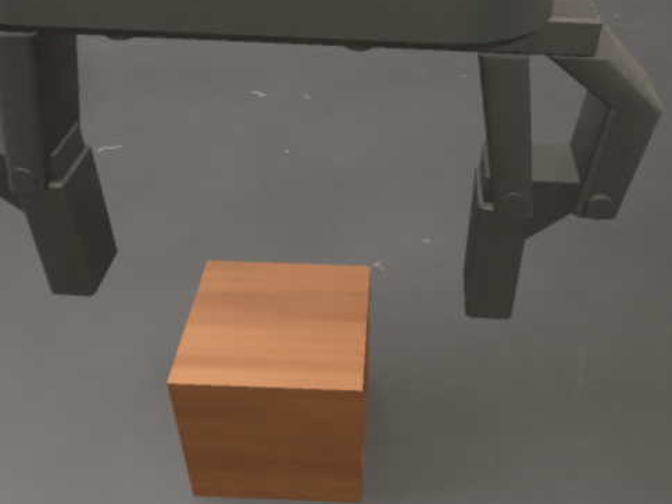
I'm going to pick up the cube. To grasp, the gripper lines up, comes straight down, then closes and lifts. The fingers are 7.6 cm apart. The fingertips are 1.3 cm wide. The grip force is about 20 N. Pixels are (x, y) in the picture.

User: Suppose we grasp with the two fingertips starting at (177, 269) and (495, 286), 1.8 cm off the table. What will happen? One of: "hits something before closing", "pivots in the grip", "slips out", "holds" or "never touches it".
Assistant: never touches it
